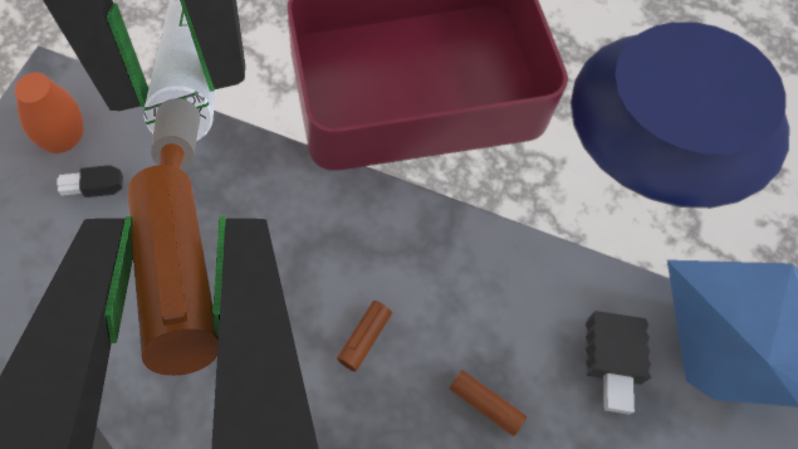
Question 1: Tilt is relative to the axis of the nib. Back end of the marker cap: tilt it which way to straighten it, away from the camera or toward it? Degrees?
Toward the camera, 5°

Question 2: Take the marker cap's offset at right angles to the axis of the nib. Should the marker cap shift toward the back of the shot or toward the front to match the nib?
Toward the back

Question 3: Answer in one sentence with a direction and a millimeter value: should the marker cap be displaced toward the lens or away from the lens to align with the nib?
It should be displaced 1.3 mm away from the lens.

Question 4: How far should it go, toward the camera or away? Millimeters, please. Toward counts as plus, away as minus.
-1.3 mm

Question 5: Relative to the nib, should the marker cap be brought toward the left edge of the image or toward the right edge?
It should be brought toward the right edge.

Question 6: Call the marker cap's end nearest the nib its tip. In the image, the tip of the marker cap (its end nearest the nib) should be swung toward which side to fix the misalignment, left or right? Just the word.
right

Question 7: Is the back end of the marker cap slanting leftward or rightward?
It slants rightward.

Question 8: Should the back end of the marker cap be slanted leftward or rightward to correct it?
It should be slanted leftward.
